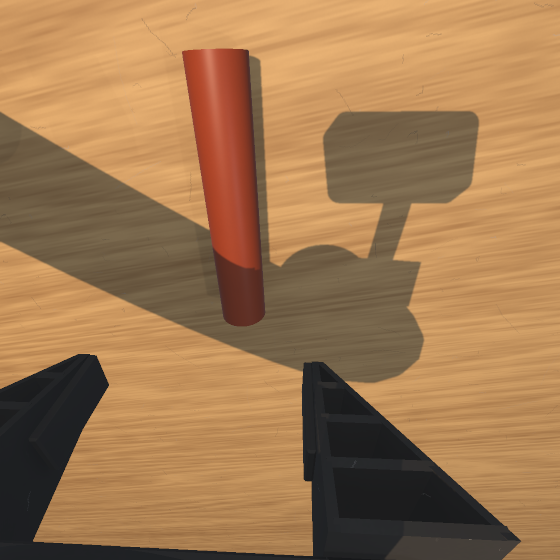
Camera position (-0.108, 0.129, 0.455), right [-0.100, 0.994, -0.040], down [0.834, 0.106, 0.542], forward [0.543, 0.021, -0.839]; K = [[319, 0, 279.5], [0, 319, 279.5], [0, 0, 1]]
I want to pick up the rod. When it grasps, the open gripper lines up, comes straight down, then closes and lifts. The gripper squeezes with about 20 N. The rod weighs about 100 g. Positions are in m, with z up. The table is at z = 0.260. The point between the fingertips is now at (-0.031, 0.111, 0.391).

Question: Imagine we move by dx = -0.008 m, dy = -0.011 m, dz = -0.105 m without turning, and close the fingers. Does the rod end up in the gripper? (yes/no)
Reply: no
